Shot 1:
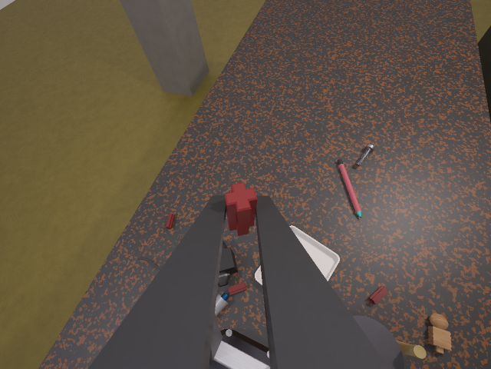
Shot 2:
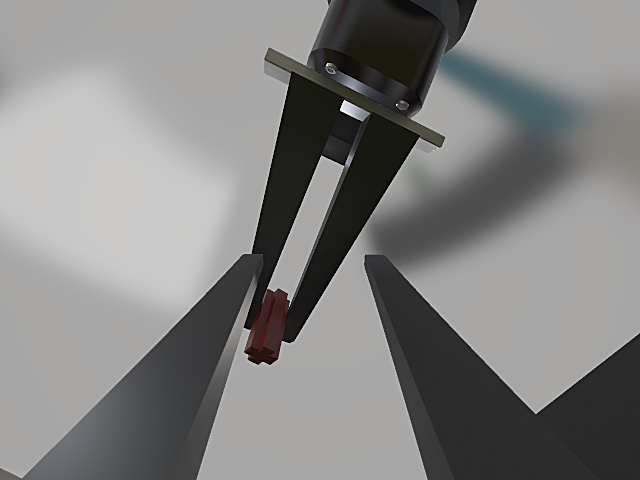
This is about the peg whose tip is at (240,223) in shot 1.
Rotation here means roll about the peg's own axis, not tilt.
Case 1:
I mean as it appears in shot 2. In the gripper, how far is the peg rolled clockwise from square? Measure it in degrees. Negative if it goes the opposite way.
13
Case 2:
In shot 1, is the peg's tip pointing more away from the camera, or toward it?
Away
